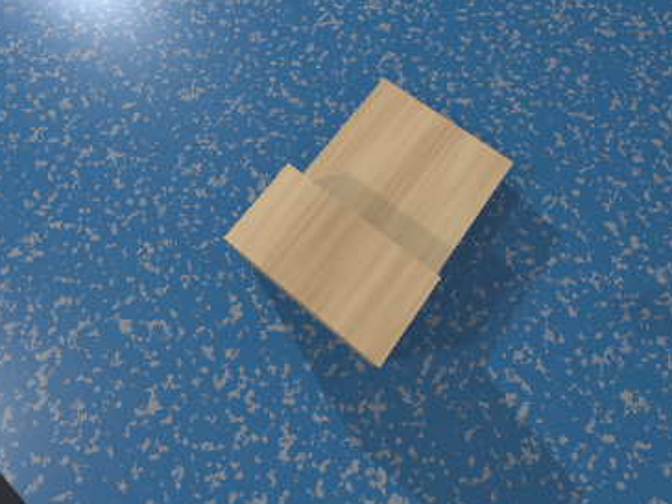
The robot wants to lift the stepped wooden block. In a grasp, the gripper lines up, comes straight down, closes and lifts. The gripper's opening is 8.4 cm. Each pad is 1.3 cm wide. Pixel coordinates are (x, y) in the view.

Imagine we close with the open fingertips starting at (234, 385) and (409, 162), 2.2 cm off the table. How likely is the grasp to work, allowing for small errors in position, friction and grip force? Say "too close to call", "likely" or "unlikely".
likely
